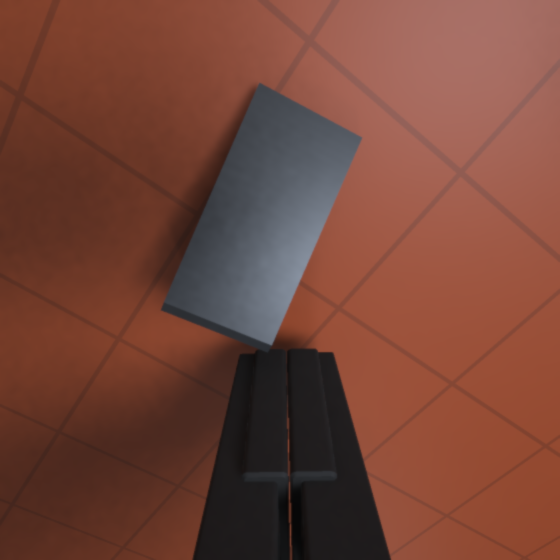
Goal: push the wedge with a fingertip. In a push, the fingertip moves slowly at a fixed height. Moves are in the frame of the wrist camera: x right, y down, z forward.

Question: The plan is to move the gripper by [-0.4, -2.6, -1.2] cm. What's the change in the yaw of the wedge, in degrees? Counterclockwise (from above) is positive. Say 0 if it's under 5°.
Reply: 0

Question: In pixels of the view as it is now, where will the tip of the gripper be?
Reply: [272, 292]

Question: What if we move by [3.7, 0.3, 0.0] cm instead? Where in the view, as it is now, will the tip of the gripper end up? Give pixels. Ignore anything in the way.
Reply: [430, 401]

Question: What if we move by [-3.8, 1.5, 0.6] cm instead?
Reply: [147, 438]

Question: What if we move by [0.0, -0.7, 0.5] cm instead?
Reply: [286, 359]

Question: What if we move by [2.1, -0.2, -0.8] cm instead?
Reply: [378, 392]
